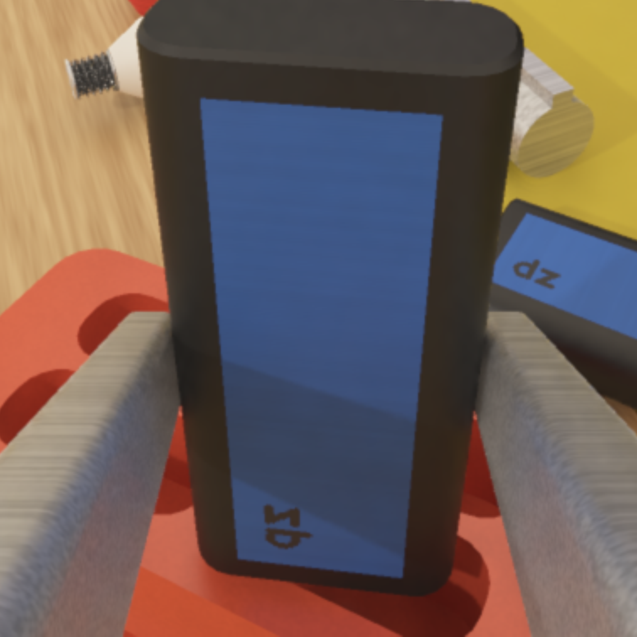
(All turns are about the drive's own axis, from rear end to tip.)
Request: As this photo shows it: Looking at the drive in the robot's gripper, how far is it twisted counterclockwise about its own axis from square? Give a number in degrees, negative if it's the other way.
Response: -7
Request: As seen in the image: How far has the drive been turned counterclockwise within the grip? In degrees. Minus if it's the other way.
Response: -7
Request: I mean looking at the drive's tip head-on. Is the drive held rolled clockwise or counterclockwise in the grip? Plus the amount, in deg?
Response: 7° counterclockwise
